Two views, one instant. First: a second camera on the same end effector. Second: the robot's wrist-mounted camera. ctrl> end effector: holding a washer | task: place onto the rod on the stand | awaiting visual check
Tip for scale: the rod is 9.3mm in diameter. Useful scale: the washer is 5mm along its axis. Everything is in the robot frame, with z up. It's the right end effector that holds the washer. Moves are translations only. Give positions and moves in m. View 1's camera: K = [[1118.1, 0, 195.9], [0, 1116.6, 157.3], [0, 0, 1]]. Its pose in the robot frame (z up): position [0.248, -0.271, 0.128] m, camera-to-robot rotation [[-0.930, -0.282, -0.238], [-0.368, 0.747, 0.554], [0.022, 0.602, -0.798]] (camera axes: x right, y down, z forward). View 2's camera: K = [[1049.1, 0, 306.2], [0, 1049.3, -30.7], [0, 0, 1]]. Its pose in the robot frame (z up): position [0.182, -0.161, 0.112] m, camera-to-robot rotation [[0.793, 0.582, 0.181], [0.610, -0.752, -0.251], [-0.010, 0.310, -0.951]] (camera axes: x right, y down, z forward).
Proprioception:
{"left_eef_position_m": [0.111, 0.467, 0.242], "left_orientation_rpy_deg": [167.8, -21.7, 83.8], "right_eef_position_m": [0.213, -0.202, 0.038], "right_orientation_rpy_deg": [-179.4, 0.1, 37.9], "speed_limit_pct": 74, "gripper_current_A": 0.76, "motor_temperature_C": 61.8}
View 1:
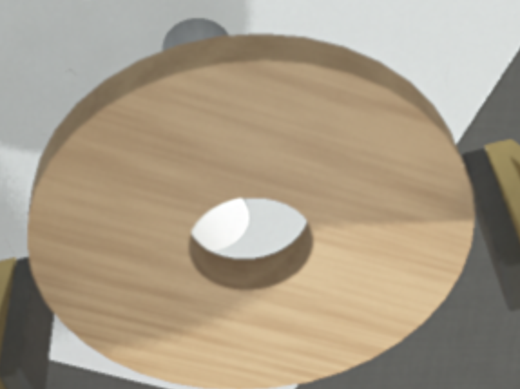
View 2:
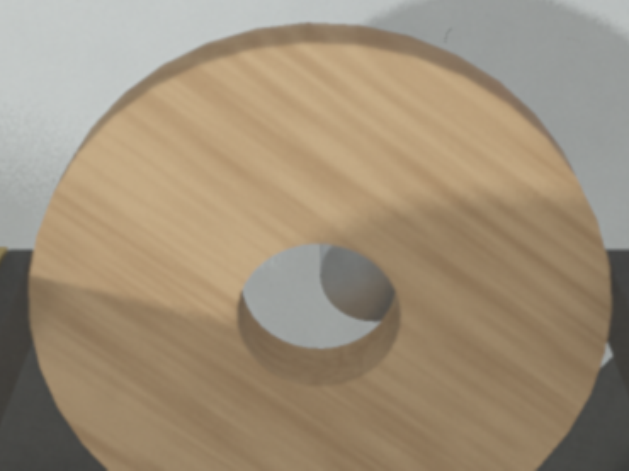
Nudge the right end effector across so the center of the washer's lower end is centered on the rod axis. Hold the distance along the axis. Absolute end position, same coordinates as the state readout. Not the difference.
[0.217, -0.199, 0.038]
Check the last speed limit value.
74%
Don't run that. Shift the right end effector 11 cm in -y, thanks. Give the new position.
[0.213, -0.312, 0.038]
